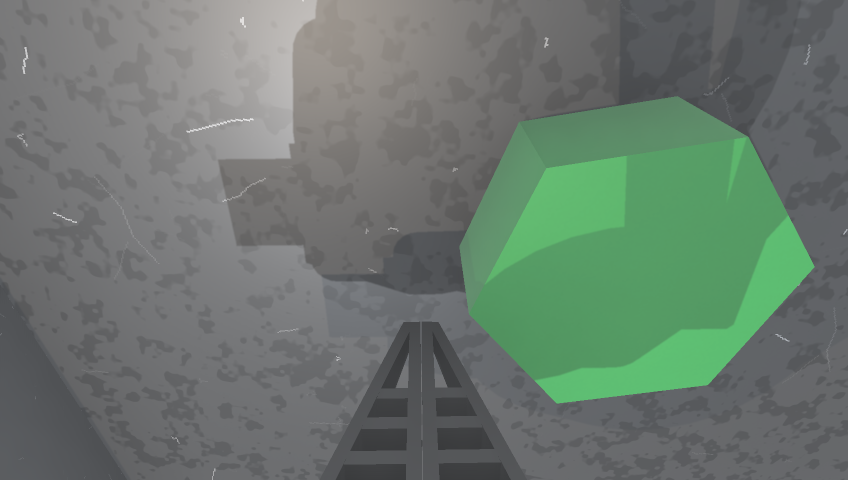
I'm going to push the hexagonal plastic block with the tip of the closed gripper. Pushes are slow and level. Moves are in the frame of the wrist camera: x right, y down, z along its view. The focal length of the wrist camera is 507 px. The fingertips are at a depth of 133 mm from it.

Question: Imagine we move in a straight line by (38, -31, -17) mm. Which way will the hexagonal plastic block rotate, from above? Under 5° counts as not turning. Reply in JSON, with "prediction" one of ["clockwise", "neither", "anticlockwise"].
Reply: {"prediction": "clockwise"}
